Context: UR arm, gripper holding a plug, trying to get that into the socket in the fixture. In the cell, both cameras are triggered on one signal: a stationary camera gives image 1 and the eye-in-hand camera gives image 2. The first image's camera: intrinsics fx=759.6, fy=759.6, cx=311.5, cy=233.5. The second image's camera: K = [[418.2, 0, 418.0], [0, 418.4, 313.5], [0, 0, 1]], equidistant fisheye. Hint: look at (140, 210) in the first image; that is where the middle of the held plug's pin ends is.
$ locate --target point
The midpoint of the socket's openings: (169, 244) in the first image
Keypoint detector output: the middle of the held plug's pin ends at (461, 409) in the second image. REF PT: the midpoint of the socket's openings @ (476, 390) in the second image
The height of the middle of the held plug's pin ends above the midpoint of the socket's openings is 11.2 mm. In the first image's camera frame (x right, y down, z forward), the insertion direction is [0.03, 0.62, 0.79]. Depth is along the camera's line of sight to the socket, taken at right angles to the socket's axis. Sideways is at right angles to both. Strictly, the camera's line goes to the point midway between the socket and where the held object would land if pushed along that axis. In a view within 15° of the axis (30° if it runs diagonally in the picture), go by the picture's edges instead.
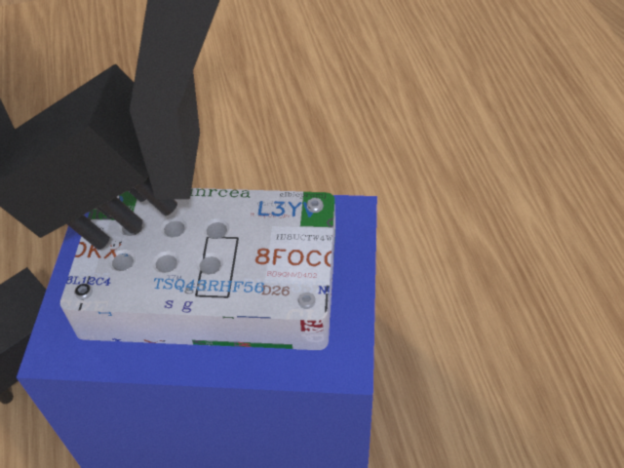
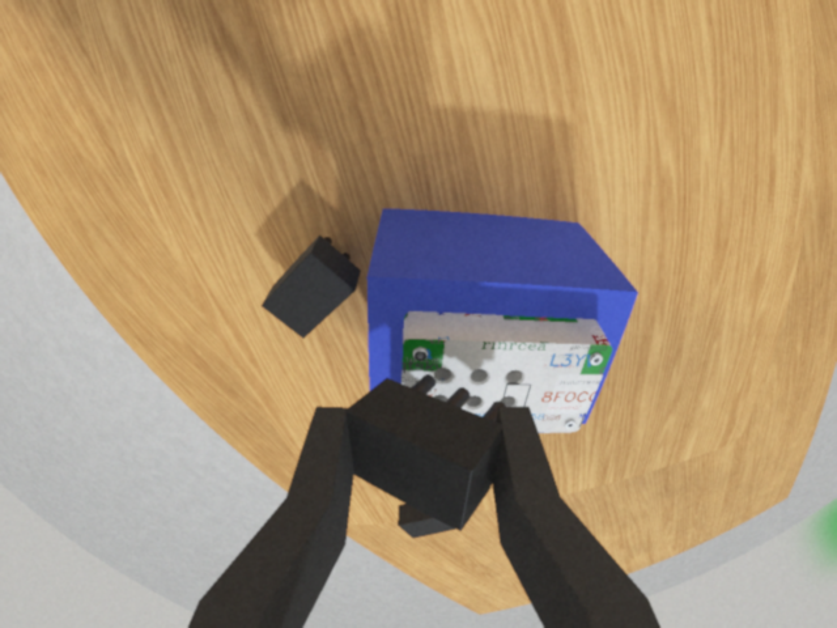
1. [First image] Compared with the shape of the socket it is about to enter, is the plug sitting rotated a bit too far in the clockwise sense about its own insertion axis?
No
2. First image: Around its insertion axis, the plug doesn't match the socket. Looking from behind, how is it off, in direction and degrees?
Counter-clockwise by 3°
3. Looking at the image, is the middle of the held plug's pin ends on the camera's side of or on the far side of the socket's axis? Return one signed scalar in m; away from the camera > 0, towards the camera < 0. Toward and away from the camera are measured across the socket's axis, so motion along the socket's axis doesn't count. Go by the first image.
0.0048
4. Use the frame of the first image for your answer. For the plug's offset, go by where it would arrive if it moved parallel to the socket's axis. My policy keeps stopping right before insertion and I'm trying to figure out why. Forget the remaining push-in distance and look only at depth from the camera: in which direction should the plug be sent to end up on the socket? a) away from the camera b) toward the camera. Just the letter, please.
b
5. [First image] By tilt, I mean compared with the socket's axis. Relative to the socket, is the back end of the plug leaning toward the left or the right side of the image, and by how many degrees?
Toward the left side, 27 degrees
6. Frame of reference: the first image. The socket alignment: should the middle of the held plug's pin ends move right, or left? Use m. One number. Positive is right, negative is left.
0.0047
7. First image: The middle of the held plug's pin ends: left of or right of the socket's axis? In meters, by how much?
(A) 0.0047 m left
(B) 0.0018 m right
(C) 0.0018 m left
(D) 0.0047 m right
A
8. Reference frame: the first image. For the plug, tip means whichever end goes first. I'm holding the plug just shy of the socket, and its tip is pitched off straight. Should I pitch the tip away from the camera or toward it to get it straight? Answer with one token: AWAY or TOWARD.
AWAY
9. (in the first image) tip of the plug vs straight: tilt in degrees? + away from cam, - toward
-20°
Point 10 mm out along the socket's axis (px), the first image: (163, 221)
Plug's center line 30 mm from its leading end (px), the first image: (55, 133)
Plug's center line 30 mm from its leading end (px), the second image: (407, 468)
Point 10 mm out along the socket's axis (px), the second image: (479, 411)
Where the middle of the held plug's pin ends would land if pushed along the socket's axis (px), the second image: (459, 384)
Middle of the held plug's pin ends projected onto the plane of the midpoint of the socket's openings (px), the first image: (149, 236)
